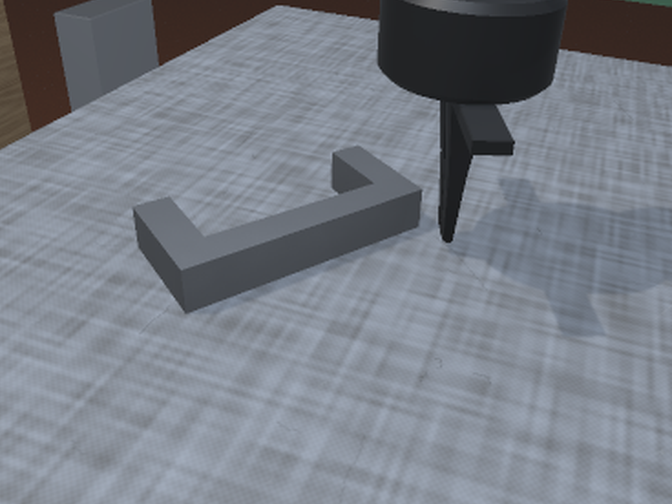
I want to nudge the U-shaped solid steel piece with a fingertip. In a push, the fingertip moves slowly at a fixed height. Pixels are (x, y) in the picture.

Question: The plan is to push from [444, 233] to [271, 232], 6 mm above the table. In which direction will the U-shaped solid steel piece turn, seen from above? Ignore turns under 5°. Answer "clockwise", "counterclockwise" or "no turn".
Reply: counterclockwise
